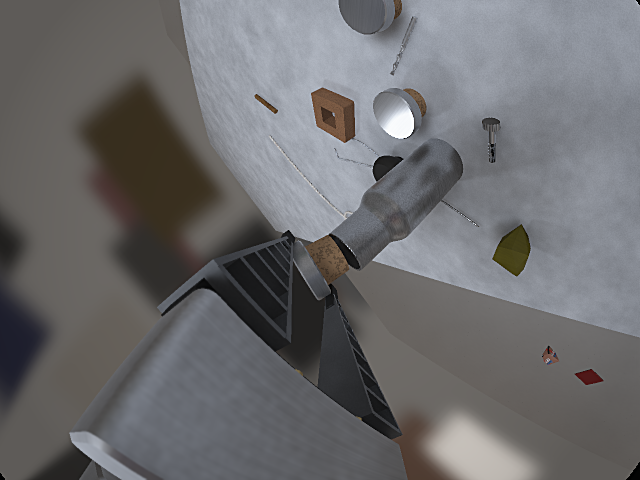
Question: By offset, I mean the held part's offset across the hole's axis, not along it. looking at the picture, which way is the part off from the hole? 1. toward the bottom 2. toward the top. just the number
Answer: 2
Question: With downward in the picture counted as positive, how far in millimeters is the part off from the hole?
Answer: -3.4 mm
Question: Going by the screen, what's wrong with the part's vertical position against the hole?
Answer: It's high
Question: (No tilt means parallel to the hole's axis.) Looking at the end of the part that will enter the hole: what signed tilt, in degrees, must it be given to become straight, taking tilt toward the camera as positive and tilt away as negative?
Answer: -4°
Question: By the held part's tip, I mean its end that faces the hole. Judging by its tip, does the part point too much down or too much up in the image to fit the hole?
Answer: down
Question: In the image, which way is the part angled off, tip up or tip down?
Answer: Tip down
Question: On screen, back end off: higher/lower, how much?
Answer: Higher, 10°
